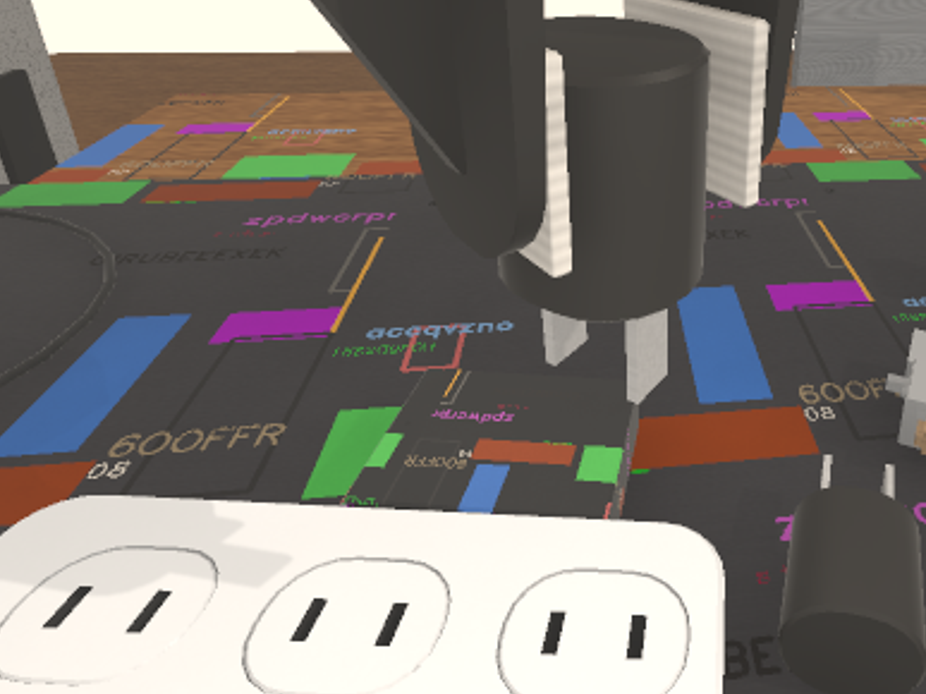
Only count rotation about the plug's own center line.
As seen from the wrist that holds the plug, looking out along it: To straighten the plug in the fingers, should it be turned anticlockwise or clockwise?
clockwise
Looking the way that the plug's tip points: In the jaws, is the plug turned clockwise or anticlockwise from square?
anticlockwise
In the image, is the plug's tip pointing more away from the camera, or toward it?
away
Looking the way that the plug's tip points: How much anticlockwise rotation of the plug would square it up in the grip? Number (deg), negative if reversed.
-17
